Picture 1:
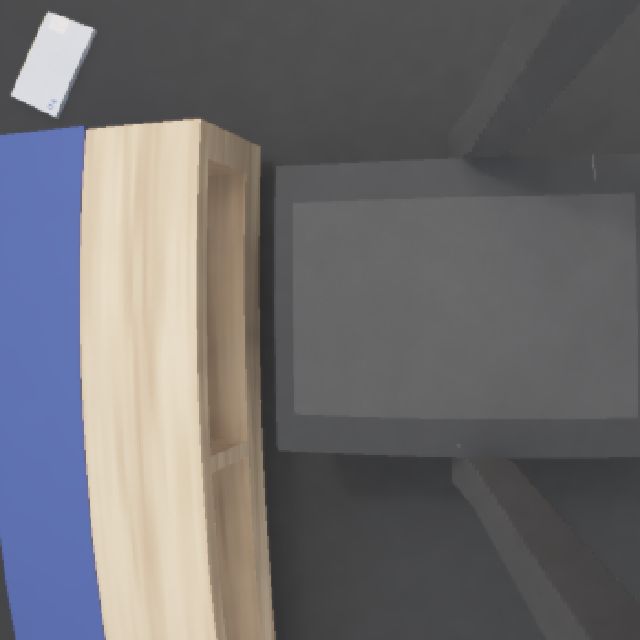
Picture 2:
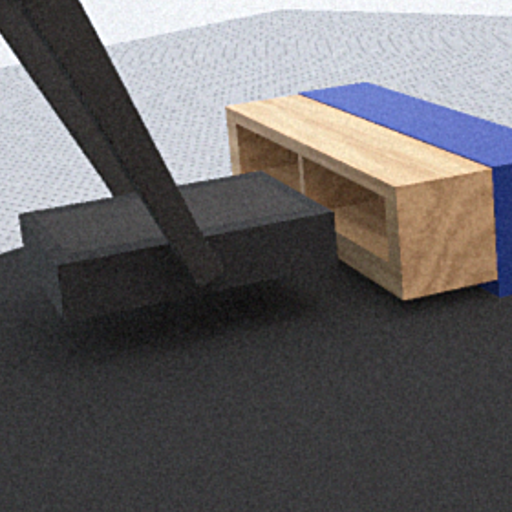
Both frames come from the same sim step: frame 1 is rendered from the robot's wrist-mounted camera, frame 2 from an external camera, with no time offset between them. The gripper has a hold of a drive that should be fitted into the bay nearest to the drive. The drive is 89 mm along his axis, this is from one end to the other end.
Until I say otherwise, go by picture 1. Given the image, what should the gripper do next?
It's lined up and straight, so guide it straight in.
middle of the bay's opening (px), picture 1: (226, 307)
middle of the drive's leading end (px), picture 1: (286, 308)
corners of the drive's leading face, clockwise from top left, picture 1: (275, 168), (299, 179), (301, 435), (277, 447)
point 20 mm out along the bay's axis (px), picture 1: (299, 308)
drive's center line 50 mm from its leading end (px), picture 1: (488, 307)
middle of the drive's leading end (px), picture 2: (298, 214)
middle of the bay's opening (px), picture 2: (342, 205)
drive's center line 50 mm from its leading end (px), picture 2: (158, 241)
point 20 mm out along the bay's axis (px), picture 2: (289, 216)
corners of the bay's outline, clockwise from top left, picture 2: (301, 155), (384, 196), (389, 263), (307, 213)
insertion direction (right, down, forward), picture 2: [0.92, -0.17, 0.36]
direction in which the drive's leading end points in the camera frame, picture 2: [0.92, -0.17, 0.36]
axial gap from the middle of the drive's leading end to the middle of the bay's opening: 16.7 mm
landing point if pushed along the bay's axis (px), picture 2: (342, 205)
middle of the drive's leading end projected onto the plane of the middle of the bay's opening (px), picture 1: (226, 307)
